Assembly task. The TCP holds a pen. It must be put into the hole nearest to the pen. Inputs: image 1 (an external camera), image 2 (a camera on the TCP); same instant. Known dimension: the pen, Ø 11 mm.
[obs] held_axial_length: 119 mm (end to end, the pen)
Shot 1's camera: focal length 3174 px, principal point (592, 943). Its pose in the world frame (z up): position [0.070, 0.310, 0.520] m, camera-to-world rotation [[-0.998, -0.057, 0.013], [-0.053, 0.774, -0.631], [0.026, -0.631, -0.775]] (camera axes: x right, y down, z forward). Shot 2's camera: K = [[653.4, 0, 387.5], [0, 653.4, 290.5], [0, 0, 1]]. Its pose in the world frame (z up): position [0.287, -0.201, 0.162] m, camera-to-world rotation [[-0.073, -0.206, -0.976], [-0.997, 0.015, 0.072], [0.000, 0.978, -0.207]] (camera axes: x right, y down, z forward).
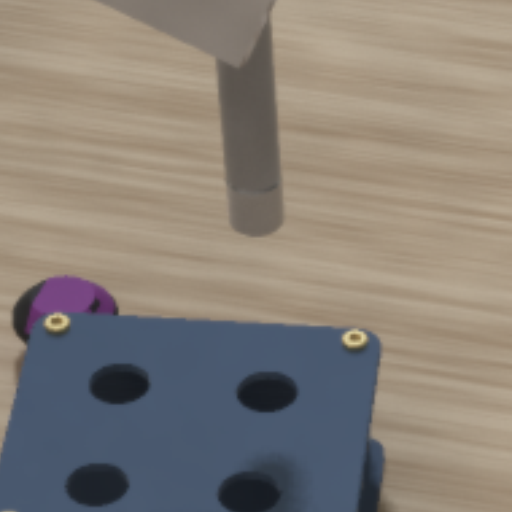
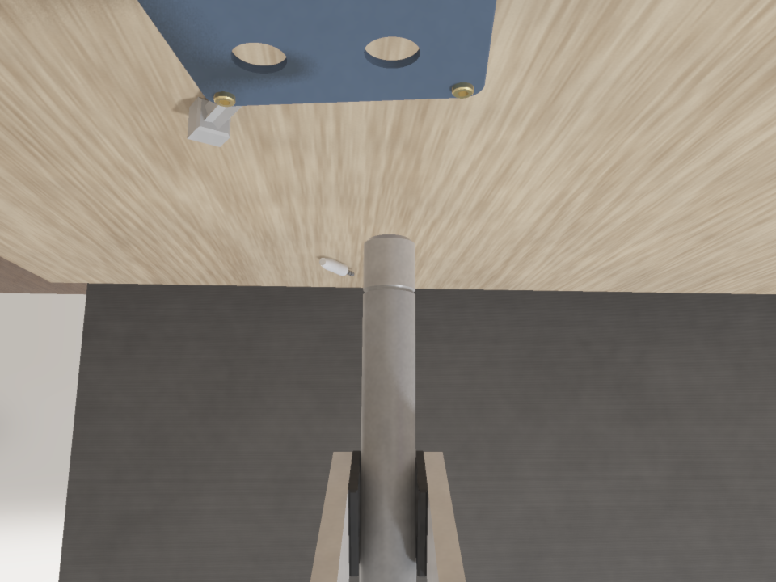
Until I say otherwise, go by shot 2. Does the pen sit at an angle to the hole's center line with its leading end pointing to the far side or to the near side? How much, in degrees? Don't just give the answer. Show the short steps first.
If it were straight, the pen would be seen about 74° from end-on
It's seen about 73° from end-on
Its rear end leans 74 - 73 = 1° to the near side, so its leading end points to the far side
Answer: far side, 1°
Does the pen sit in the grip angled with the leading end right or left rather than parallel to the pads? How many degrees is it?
0°
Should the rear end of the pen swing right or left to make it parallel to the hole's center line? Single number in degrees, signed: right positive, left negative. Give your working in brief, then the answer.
Leading end at (389, 240)
50 mm back along its center line: (388, 482)
If it were straight, that would be at (389, 482)
The difference has a component of 1.3 px left
At about 5.04 px/mm, that's 1.3 / 5.04 = 0.3 mm
Its rear end leans asin(0.3 / 50) = 0° that way
Answer: 0
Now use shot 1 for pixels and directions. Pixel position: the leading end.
(257, 222)
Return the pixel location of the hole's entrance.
(267, 391)
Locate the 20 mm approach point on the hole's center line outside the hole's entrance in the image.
(261, 316)
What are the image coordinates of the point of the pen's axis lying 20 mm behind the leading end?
(250, 138)
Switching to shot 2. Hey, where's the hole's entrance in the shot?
(392, 53)
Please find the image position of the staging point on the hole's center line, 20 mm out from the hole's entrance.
(392, 134)
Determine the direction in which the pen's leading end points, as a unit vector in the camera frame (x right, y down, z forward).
[0.01, -0.98, 0.21]
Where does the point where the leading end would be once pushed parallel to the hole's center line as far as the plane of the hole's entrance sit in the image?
(389, 54)
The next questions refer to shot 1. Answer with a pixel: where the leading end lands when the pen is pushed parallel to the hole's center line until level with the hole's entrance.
(268, 394)
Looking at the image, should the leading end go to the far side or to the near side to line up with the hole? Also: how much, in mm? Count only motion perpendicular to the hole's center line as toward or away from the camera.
far side, 0.7 mm
